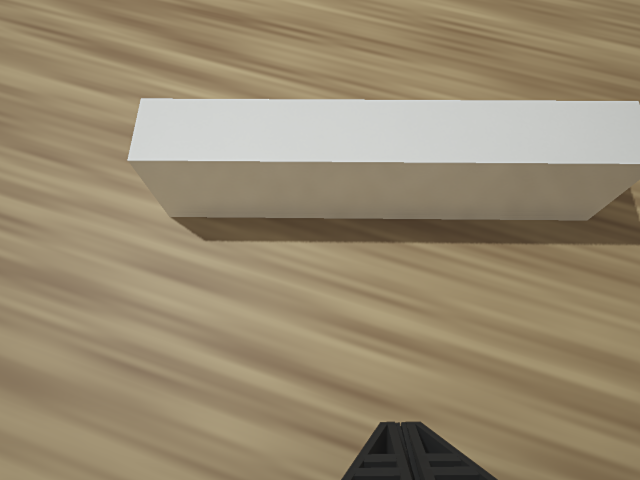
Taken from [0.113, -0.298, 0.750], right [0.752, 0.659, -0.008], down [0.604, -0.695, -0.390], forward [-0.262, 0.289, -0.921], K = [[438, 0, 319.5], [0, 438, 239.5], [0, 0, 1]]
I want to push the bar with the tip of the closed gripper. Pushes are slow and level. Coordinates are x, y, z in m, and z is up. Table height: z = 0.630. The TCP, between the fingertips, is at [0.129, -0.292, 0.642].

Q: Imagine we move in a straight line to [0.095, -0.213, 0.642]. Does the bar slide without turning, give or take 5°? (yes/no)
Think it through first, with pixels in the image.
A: The push goes from [398, 451] to [466, 143].
In the image, it goes mostly up.
The center of mass is at [382, 164]. Projected to the push's height, it's at [380, 170].
The push's line passes right of the center of mass.
Pushing up, right of the center of mass, turns it counterclockwise.
Answer: no
